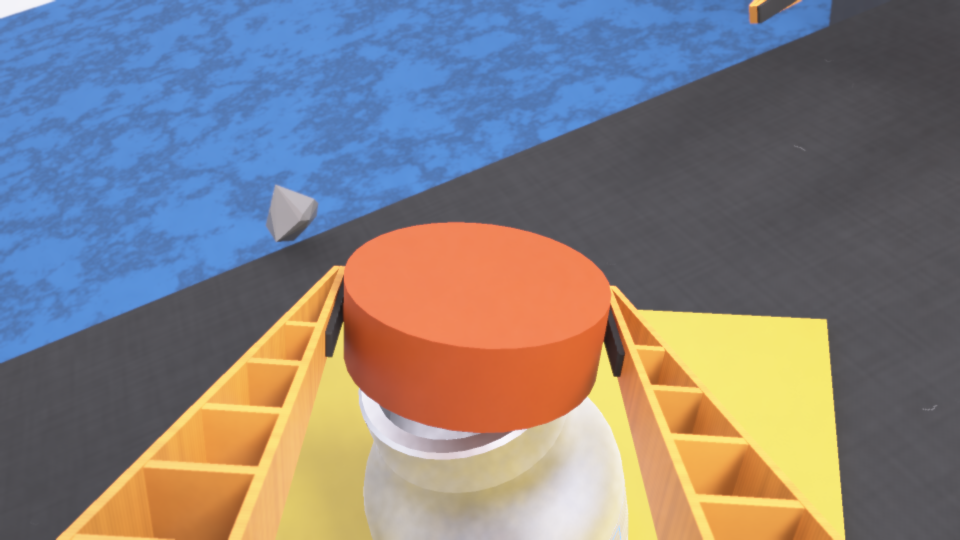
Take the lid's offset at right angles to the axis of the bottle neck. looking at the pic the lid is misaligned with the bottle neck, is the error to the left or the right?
to the right

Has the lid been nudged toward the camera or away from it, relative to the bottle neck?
Toward it

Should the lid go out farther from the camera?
Yes

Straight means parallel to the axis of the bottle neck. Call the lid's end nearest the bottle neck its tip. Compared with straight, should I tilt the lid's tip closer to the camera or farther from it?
Farther from the camera.

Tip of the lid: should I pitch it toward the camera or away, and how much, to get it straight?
Away, 10°

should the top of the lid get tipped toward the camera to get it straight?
yes

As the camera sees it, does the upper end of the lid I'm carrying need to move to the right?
No
